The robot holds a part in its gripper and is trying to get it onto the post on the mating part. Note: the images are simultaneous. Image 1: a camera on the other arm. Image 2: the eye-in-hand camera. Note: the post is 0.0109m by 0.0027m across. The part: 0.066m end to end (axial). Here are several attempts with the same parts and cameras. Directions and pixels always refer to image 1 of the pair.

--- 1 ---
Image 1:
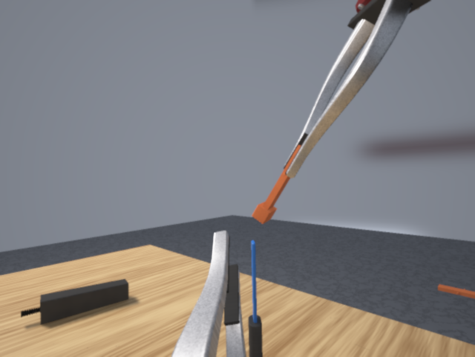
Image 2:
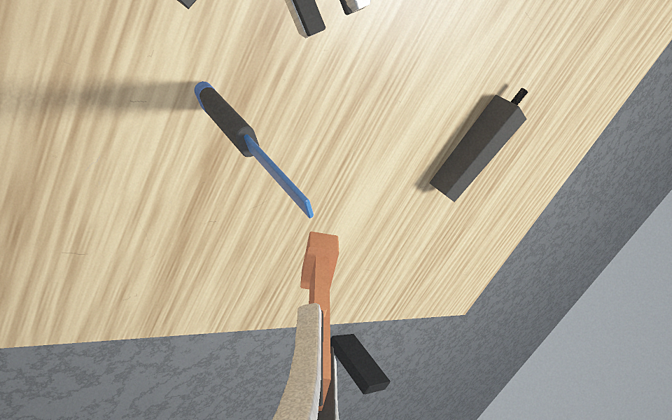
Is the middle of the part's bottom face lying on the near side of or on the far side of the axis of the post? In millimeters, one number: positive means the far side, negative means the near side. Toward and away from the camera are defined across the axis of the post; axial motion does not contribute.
+6.0
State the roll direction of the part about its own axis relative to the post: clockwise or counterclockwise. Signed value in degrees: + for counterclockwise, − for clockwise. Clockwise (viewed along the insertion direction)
-26.4
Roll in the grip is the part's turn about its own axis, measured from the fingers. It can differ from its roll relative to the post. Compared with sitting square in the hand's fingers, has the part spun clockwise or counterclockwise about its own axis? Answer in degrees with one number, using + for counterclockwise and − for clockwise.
-23.6
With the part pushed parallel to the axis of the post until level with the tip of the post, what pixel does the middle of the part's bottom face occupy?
(261, 239)

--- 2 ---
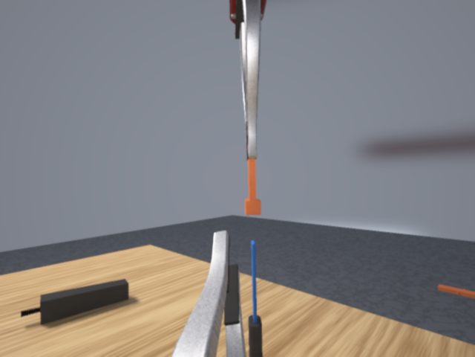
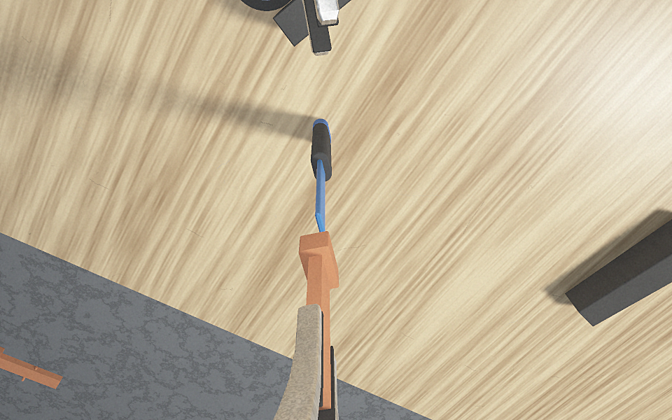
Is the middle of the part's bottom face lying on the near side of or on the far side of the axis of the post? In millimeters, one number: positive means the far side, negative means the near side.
0.0
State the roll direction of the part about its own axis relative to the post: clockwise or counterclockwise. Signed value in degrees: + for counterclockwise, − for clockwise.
0.0
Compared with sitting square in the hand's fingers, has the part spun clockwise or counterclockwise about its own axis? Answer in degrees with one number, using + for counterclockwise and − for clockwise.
0.0
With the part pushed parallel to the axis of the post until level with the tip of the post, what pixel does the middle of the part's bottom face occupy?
(253, 241)

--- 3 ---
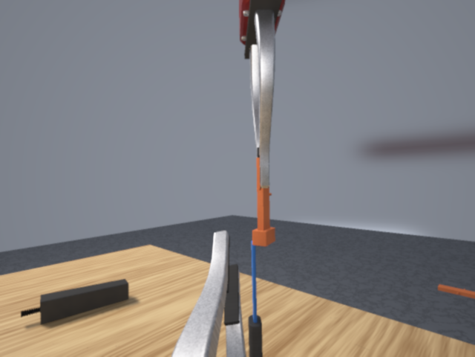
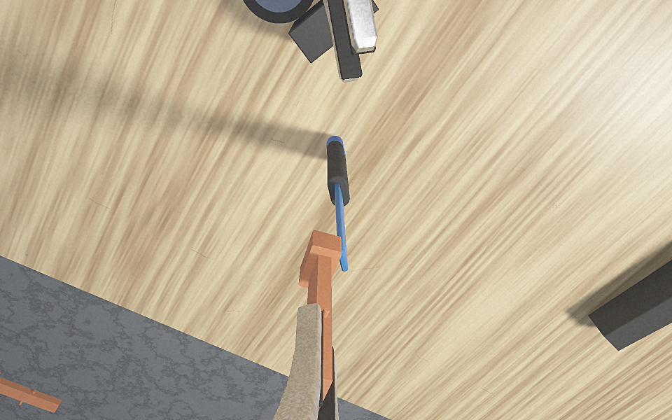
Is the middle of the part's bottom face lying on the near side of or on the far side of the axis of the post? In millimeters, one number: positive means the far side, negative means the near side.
-5.6
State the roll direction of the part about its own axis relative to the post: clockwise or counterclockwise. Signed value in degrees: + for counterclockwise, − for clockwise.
-29.8
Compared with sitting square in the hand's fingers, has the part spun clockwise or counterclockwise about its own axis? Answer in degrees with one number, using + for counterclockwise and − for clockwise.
-29.8
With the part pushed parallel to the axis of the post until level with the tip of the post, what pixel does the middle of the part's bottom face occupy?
(264, 243)
